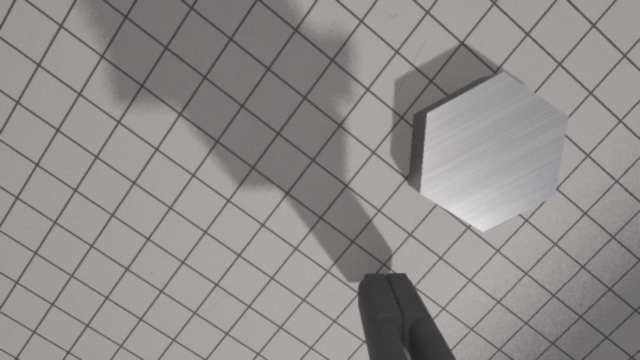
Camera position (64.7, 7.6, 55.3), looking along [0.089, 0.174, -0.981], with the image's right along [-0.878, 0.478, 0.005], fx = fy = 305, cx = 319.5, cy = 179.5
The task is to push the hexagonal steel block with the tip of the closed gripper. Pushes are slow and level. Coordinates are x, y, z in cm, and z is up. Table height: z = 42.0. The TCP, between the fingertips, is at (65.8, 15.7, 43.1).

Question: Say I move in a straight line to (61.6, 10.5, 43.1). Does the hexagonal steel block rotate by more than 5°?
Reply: Yes

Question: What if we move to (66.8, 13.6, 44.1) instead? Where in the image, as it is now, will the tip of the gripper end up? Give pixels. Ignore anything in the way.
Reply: (344, 278)
